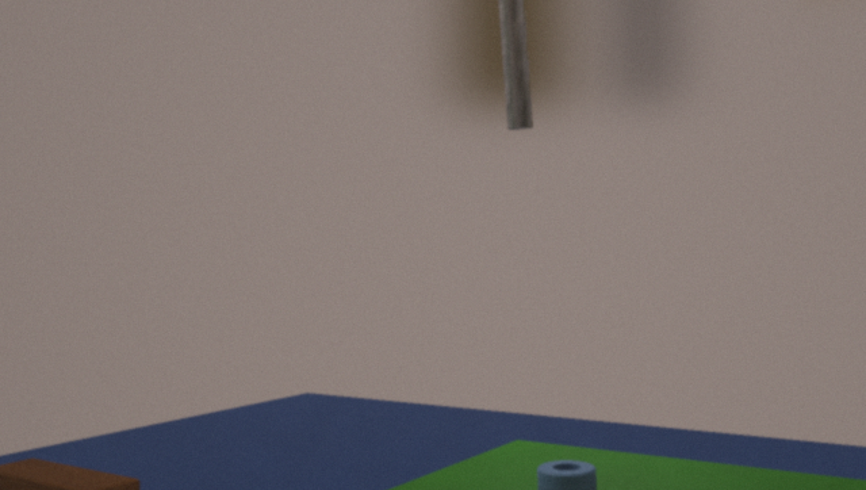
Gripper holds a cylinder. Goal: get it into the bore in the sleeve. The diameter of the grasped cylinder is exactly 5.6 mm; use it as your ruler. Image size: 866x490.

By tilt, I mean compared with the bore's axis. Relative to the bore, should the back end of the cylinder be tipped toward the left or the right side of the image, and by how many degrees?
Toward the right side, 3 degrees
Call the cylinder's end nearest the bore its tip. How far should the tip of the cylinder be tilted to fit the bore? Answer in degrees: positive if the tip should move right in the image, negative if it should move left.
-3°
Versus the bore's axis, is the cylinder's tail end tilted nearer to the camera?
Yes
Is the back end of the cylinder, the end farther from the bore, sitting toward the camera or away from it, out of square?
Toward the camera
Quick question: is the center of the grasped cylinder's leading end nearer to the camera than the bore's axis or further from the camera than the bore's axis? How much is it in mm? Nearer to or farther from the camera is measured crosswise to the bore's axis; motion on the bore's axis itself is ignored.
Nearer, 1.0 mm
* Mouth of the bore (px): (566, 467)
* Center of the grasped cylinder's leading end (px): (520, 128)
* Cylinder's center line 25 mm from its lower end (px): (512, 11)
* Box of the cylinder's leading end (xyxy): [507, 127, 533, 129]
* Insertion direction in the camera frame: [0.02, 1.00, 0.02]
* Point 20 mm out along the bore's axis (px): (565, 376)
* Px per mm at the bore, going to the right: 4.6
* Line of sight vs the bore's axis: 76°
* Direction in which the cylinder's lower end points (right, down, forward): [0.07, 0.99, 0.09]
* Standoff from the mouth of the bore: 74.3 mm
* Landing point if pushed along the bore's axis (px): (525, 468)
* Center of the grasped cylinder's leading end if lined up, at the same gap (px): (561, 128)
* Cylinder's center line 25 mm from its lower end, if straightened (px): (518, 12)
